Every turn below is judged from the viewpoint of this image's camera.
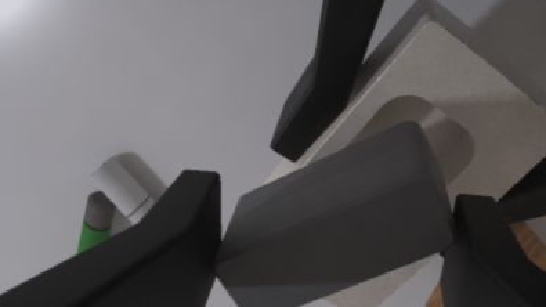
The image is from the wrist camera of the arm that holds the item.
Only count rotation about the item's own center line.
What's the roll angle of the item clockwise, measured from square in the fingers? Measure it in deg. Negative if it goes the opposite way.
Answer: -31
